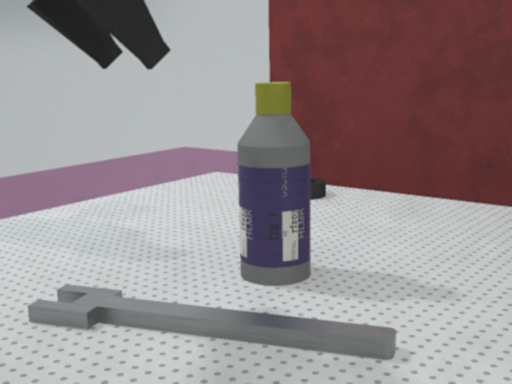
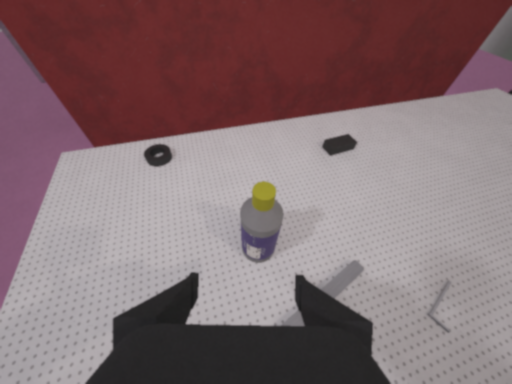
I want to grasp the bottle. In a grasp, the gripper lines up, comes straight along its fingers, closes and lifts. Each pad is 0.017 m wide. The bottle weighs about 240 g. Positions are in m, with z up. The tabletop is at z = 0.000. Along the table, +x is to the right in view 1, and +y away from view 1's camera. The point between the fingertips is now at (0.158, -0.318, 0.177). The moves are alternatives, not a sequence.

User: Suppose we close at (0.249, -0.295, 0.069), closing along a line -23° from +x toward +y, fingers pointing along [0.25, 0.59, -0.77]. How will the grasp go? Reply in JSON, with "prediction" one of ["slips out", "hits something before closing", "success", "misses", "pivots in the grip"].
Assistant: {"prediction": "slips out"}

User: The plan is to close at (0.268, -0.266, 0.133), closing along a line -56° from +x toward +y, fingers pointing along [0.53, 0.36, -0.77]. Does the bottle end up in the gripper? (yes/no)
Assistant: yes

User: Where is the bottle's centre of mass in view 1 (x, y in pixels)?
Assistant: (274, 197)

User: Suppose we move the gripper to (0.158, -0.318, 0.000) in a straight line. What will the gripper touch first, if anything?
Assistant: The wrench

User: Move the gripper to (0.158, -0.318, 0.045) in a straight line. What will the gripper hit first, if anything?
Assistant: Nothing

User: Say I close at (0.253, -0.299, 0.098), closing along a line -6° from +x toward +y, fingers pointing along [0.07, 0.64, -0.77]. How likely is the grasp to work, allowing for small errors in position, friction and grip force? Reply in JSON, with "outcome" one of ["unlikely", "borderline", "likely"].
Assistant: {"outcome": "unlikely"}

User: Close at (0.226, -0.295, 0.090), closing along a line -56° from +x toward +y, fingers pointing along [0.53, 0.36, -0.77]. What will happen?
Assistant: The fingers miss it, and close on air.

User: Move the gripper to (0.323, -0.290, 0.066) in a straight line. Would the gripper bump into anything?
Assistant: Yes.

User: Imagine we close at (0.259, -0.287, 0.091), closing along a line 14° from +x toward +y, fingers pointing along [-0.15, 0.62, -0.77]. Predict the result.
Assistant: It's held firmly, and lifts cleanly.

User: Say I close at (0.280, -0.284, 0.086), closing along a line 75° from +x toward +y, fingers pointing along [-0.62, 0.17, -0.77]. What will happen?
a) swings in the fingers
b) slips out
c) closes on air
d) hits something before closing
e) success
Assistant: b

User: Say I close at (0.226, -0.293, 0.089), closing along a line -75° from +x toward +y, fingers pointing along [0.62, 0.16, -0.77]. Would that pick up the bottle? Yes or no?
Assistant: No

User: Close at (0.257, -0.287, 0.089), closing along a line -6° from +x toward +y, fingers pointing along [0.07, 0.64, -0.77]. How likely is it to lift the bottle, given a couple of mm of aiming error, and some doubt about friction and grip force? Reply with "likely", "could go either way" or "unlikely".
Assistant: could go either way

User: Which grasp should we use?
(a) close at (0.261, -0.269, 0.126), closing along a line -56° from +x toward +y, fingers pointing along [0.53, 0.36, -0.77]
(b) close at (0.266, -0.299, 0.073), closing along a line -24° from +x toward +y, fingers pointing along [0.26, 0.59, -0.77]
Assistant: (a)
